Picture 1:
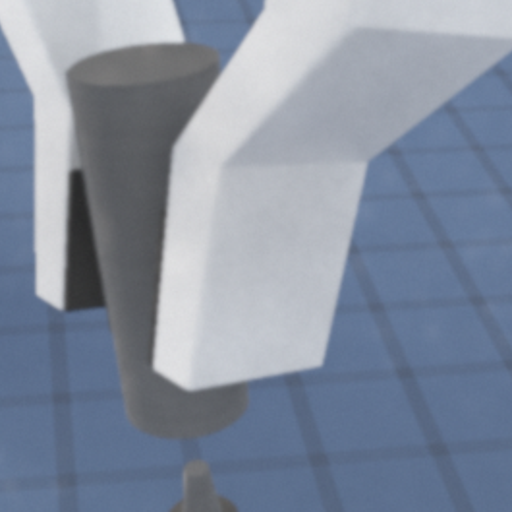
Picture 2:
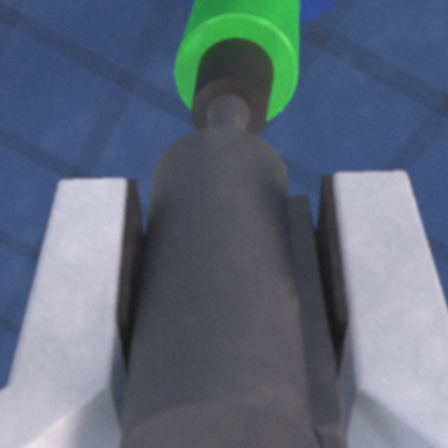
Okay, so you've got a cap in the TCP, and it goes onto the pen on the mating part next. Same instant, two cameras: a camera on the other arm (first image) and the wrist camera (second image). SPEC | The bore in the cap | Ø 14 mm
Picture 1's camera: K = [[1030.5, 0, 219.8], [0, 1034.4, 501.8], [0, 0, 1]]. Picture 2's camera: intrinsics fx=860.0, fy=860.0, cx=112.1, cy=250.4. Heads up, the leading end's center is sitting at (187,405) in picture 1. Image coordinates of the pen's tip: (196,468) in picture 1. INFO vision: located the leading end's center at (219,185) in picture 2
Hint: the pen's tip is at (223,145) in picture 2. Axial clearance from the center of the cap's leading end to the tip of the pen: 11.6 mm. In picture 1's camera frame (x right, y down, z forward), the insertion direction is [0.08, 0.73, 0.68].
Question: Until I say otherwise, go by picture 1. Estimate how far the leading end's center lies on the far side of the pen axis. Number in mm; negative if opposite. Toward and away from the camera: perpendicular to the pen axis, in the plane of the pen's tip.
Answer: 0

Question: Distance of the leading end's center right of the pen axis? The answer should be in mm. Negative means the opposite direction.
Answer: 0

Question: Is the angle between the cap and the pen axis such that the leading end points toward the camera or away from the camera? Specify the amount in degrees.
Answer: Toward, 5.4°

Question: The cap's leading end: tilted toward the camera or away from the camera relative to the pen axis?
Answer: Toward

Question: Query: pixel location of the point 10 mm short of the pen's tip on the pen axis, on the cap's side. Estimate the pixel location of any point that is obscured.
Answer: (189,416)

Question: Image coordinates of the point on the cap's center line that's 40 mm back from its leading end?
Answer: (151,125)

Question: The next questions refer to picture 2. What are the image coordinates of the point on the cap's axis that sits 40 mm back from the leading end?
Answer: (218,411)

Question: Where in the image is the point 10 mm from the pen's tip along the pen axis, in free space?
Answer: (217,178)

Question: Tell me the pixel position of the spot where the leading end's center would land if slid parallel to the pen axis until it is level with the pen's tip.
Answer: (225,145)

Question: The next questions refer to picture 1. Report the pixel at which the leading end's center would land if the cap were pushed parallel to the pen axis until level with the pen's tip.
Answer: (195,466)

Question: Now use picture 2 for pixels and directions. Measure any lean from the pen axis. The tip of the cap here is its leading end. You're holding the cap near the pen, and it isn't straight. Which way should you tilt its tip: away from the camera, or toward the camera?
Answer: away

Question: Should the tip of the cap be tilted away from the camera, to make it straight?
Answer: Yes
